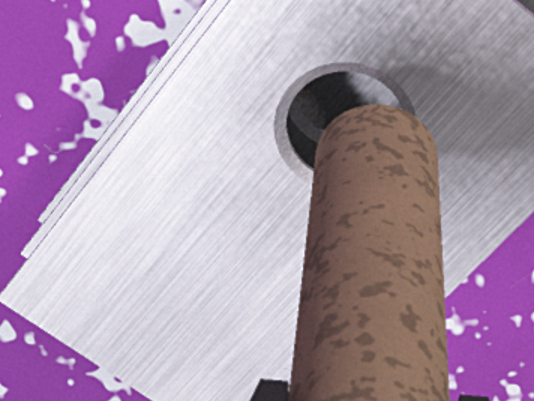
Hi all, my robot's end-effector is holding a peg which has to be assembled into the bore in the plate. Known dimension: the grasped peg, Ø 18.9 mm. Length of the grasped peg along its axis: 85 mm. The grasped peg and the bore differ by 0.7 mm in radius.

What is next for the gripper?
Tilt the peg's rear end 2° nearer to the camera, pivoting on its tip. Shift the peg 5.5 mm to the left and 4.2 mm further from the camera. Then slide it straight in.
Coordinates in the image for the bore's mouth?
(345, 129)
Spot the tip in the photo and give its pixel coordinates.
(376, 159)
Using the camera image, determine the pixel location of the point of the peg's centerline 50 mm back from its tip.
(370, 350)
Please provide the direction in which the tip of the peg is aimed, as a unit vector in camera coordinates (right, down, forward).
[0.07, -0.56, 0.83]
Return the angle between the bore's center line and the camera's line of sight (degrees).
25°
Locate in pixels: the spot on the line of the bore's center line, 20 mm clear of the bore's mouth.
(338, 183)
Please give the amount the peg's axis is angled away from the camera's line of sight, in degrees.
28°
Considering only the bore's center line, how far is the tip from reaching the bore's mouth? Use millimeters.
19.0 mm
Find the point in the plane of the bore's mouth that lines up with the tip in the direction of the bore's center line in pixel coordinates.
(379, 110)
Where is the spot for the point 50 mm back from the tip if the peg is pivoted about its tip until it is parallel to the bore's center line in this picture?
(364, 337)
